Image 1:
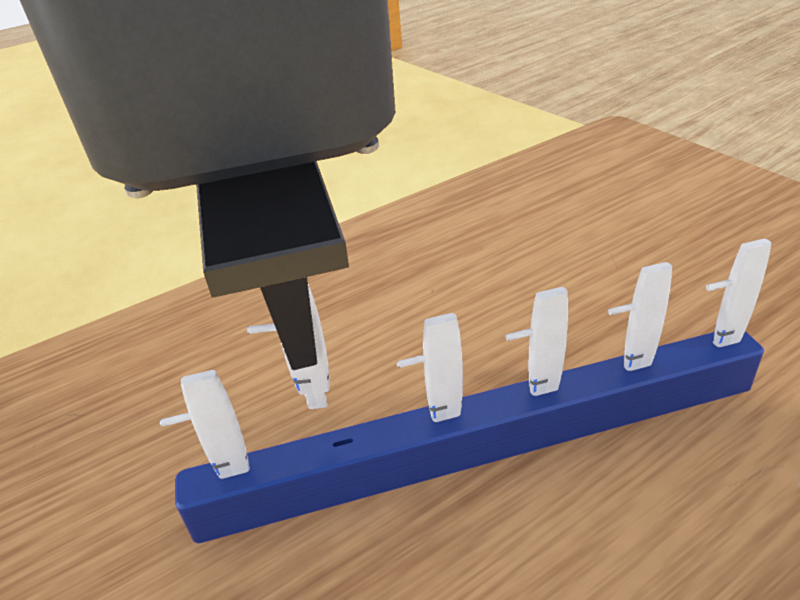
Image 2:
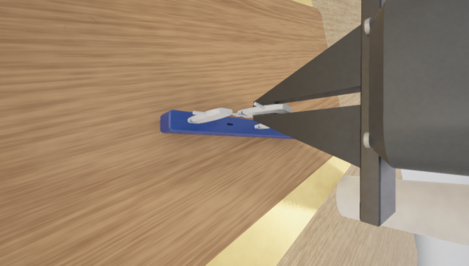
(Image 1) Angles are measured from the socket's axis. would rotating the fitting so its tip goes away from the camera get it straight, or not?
no
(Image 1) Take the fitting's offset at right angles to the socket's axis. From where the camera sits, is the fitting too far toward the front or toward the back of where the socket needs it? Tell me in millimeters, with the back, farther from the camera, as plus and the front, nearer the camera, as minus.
+5.0 mm
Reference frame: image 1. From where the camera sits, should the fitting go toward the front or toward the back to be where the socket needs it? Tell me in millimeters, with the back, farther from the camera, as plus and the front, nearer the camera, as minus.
-5.0 mm
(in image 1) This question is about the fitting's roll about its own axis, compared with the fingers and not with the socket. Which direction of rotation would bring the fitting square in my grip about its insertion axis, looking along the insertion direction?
Counterclockwise
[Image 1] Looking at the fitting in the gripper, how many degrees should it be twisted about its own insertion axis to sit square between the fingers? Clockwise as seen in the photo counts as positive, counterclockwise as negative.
-10.3°
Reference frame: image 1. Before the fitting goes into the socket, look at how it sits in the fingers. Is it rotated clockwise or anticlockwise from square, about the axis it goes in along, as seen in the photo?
It's rotated clockwise from square.
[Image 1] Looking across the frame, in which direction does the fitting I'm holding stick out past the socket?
To the left.
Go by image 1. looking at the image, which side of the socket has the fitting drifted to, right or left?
left
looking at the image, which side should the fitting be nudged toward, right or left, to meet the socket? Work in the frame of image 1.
right
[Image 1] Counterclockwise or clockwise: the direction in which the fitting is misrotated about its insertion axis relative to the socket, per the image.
clockwise
